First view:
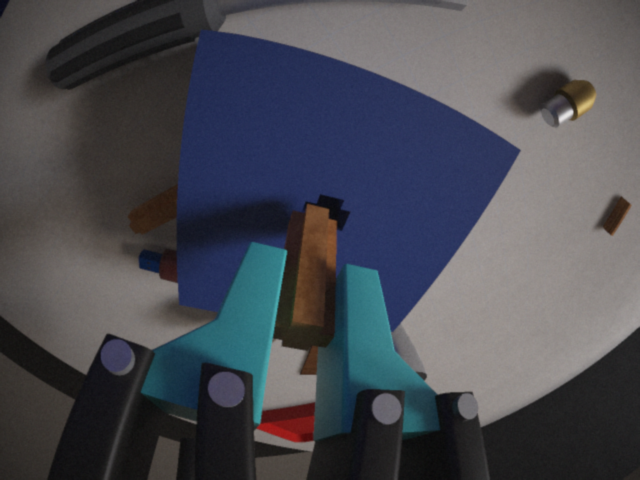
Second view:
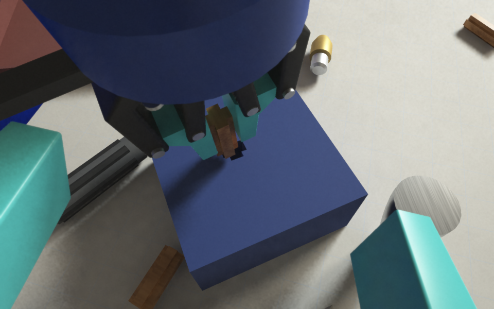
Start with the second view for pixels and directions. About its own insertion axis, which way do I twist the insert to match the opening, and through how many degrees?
Clockwise, through 2 degrees.
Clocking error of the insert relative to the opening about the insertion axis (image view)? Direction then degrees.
CCW 2 deg
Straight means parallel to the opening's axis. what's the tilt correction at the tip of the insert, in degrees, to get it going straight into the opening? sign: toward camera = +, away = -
+9°
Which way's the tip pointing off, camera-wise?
Away from the camera.
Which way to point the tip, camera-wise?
Toward the camera.
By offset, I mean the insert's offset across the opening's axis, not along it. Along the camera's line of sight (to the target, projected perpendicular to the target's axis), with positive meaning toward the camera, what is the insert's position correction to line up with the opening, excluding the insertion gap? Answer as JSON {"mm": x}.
{"mm": -1.3}
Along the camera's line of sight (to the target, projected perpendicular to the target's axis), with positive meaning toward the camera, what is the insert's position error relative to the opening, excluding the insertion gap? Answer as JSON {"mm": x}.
{"mm": 1.3}
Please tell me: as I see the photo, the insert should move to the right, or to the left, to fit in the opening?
To the right
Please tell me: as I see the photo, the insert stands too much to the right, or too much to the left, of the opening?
Too much to the left
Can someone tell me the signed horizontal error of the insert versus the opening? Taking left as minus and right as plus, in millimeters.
-3.4 mm
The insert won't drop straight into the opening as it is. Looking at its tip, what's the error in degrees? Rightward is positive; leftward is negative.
+3°
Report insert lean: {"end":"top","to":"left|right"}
{"end":"top","to":"left"}
